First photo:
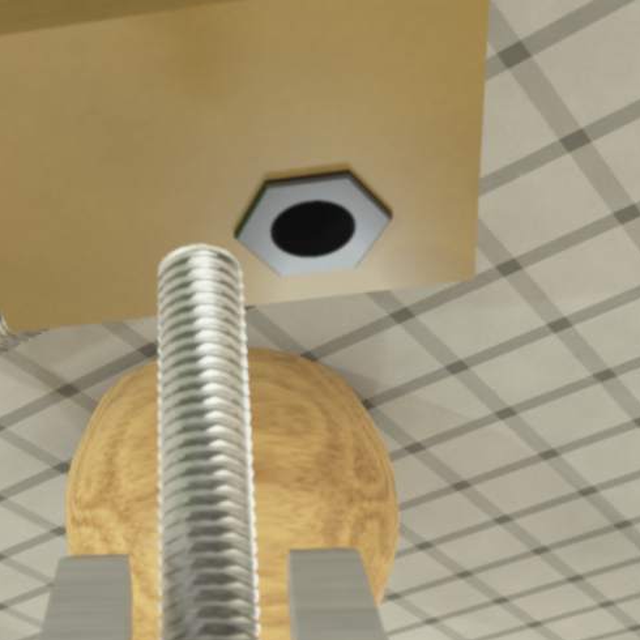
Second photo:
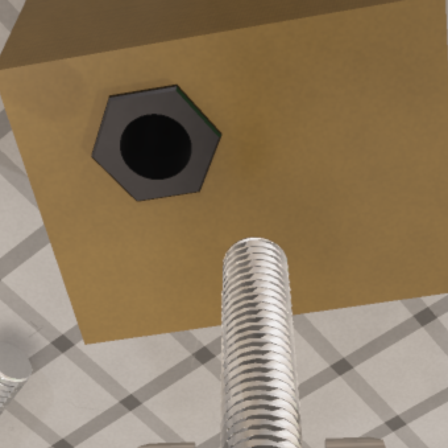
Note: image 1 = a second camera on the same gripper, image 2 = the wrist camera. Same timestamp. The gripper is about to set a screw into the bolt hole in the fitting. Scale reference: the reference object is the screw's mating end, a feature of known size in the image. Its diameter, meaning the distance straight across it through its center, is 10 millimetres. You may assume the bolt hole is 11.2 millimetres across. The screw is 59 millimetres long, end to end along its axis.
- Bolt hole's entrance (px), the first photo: [312, 229]
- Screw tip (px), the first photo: [200, 268]
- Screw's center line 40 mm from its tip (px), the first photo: [208, 581]
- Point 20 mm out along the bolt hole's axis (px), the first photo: [324, 353]
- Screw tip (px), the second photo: [254, 263]
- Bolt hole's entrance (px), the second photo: [155, 147]
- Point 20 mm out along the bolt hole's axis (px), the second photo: [147, 213]
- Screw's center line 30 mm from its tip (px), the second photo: [259, 393]
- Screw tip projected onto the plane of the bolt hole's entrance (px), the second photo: [253, 210]
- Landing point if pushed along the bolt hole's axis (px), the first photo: [197, 169]
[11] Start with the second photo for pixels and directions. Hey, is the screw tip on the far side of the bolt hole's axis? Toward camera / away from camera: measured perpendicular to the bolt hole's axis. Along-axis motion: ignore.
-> Yes
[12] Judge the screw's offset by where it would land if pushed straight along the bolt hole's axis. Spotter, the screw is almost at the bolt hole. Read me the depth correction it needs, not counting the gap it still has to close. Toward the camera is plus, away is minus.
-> +10 mm
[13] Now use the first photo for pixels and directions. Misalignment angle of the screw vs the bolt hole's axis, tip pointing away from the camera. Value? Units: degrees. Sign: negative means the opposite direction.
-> 0
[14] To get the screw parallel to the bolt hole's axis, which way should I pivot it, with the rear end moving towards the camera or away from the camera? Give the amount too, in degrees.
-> 0°
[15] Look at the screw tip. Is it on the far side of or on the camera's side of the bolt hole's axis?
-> Camera's side
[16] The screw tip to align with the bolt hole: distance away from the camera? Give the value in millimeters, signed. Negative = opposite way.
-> 13
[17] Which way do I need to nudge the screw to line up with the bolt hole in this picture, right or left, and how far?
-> Right, 14 mm
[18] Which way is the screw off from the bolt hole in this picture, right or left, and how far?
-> Left, 14 mm
